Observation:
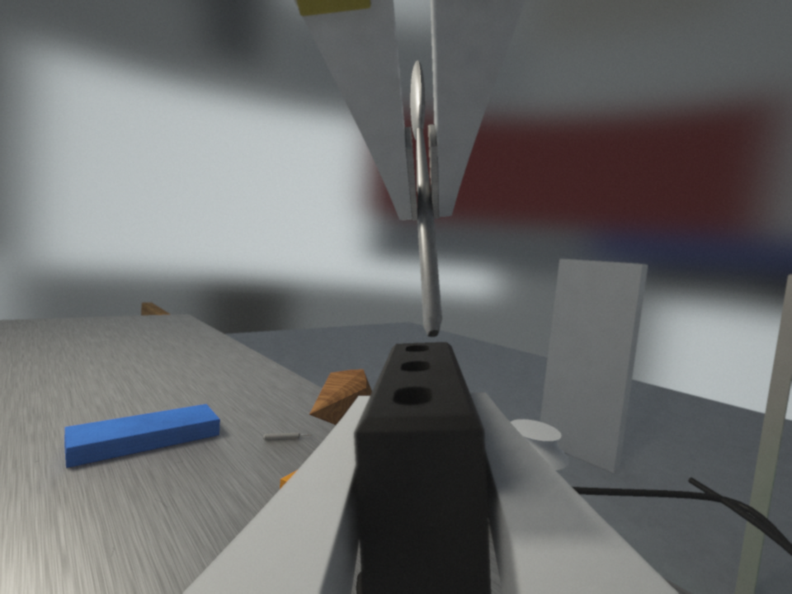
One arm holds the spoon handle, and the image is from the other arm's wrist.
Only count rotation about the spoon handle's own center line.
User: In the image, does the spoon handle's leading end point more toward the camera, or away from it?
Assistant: Toward
